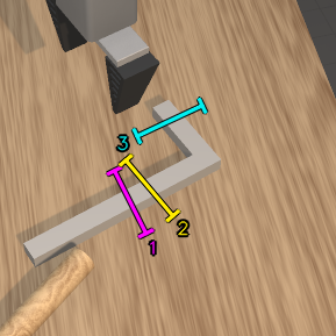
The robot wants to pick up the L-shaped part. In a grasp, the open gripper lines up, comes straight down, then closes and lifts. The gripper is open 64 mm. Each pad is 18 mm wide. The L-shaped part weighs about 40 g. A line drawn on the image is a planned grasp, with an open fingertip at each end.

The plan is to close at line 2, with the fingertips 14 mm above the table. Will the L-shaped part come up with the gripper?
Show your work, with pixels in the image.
Open fingertips: [125, 160] and [172, 215]
Way in: clear.
Between the pads: nothing. They close 2 mm short of it.
Answer: No.
